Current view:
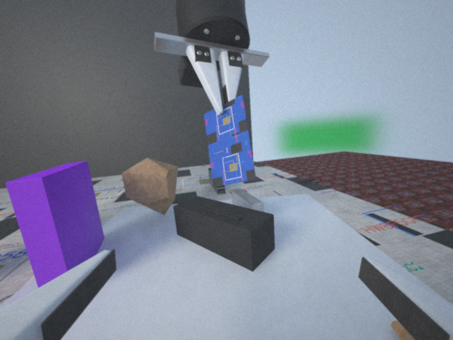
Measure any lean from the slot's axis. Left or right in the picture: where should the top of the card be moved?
Right
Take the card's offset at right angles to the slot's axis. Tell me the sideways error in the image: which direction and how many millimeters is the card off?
Right, 18 mm
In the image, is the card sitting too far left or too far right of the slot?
Right
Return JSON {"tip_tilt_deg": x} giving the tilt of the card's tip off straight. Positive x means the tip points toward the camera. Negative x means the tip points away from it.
{"tip_tilt_deg": 19}
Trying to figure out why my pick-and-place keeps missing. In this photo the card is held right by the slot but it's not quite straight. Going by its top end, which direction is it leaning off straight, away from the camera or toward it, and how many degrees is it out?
Away from the camera, 19°
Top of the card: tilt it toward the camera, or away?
Toward
